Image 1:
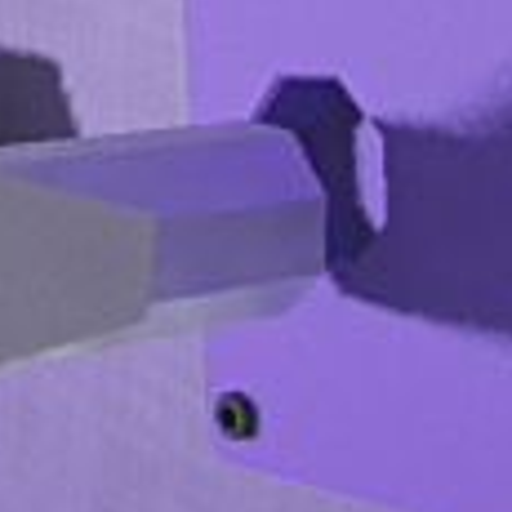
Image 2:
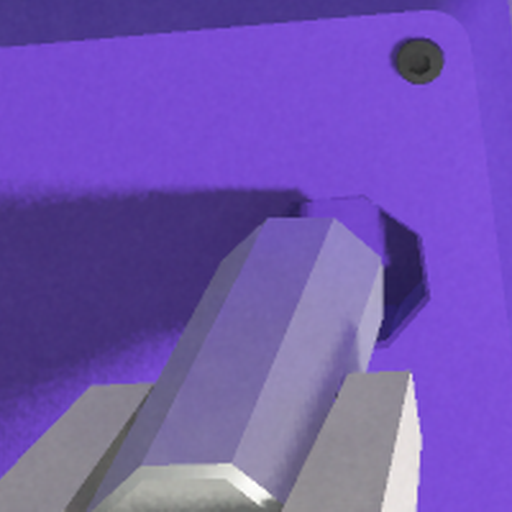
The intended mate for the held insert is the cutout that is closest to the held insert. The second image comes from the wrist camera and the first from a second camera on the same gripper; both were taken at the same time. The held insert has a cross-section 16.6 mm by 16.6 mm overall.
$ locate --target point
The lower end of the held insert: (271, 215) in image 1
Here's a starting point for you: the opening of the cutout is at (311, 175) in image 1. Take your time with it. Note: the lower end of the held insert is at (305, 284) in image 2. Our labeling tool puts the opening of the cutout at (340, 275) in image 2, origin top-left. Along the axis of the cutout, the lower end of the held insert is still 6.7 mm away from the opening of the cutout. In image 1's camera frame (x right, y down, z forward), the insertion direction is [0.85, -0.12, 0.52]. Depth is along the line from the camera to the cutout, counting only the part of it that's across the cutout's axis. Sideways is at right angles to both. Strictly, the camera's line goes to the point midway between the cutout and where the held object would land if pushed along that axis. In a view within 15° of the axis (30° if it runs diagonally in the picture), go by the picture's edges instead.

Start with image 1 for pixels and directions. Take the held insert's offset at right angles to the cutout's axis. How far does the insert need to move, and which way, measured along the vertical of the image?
3 mm toward the top
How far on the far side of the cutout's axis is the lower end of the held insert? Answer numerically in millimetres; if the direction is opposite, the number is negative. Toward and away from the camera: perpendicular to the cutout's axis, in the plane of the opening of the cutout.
-1
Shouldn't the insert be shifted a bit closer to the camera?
No
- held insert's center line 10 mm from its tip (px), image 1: (181, 229)
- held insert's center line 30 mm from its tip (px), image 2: (235, 450)
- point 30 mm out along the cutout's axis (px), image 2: (265, 431)
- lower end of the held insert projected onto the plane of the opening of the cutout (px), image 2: (320, 255)
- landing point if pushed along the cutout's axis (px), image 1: (326, 206)
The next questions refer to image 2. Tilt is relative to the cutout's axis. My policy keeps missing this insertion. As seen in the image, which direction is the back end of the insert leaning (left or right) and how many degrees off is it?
Right, 3 degrees
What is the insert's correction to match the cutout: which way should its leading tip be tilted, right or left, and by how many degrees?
Right, 3 degrees
